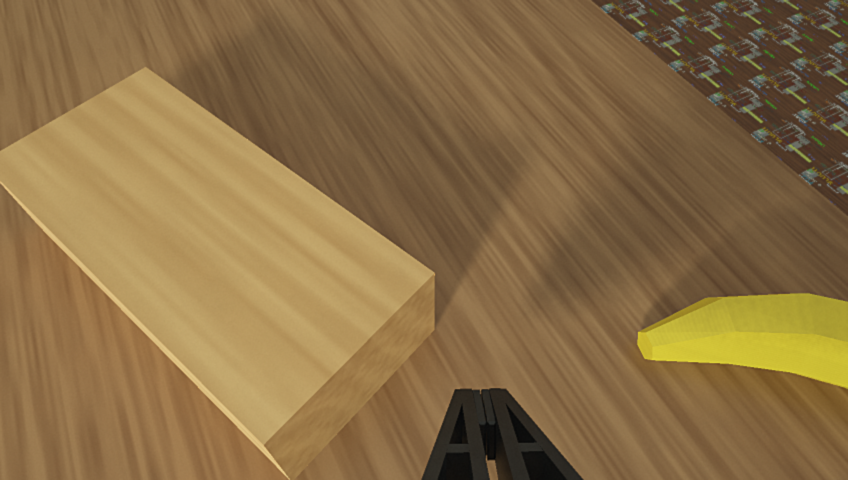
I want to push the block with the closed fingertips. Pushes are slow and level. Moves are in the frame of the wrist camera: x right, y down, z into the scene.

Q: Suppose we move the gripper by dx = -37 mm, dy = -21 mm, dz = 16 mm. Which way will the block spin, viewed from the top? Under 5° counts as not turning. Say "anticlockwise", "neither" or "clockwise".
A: neither

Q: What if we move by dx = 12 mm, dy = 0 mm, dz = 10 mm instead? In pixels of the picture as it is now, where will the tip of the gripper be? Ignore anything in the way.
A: (523, 395)

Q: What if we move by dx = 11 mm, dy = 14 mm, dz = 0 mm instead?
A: (524, 464)

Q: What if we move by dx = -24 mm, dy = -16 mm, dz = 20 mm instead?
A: (384, 324)

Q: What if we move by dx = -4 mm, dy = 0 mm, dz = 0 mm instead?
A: (464, 406)

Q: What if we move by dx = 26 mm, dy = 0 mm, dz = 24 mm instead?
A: (565, 382)
